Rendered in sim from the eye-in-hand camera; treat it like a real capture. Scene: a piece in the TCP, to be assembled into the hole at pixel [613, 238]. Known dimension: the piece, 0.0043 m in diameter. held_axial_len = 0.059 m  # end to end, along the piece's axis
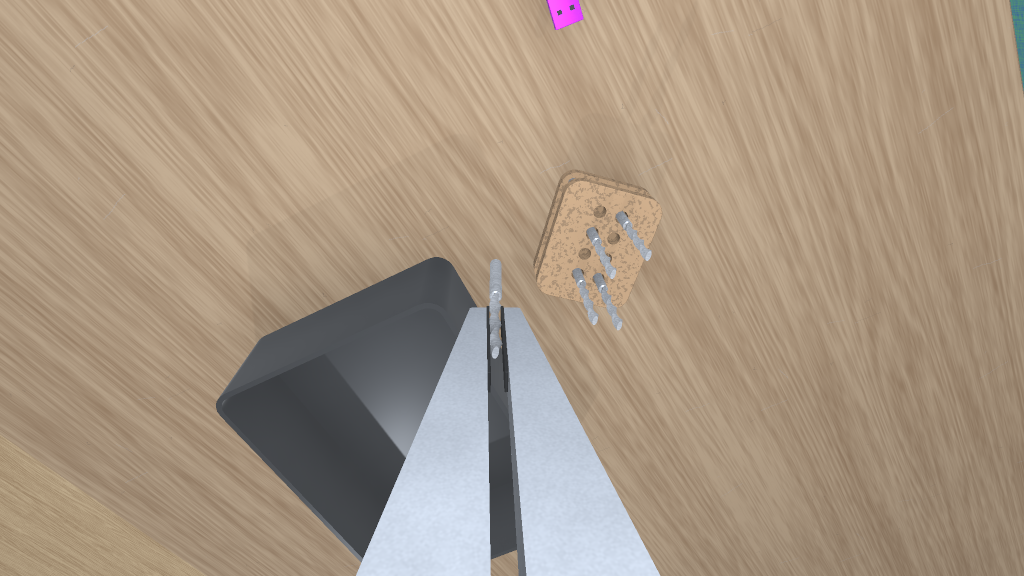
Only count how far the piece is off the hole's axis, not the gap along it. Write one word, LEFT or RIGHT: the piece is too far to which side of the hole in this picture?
LEFT
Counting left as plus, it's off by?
50 mm
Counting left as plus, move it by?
-50 mm
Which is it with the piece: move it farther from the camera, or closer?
Move it farther from the camera, 24 mm.
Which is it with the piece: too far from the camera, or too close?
Too close to the camera, 24 mm.
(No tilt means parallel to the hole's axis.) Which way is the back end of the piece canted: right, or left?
It's canted left.
